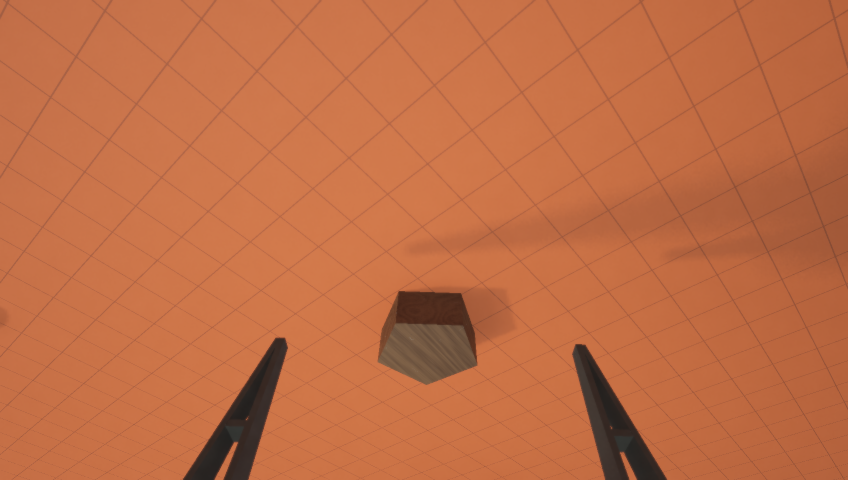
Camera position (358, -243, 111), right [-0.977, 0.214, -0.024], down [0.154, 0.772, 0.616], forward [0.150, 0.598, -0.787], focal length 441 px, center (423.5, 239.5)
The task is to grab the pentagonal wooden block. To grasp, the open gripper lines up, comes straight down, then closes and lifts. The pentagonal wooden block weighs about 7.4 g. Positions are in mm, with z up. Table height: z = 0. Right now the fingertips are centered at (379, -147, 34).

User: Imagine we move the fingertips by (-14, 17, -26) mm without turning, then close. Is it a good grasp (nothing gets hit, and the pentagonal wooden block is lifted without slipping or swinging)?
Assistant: No

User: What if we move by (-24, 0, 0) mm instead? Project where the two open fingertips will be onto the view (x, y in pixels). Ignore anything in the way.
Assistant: (371, 331) and (667, 338)

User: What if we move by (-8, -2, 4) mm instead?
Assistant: (309, 344) and (609, 351)
